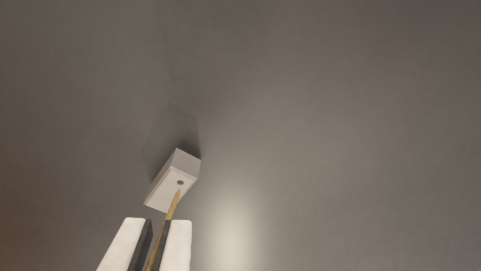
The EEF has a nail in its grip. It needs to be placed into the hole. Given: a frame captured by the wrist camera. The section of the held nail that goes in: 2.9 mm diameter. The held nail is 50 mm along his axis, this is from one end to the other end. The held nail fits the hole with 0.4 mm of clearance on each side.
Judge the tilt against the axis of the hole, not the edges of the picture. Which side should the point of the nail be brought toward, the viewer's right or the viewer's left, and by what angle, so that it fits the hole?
The viewer's left, 6°
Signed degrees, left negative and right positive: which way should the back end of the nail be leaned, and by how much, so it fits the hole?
+6°
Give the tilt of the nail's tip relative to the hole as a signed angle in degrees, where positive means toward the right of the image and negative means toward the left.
+6°
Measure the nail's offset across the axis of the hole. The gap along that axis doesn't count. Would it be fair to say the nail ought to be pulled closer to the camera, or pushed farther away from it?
pushed
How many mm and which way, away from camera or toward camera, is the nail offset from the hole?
4 mm toward the camera.
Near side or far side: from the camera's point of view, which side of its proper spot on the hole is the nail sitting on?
Near side
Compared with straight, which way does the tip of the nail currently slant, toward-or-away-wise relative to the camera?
Toward the camera
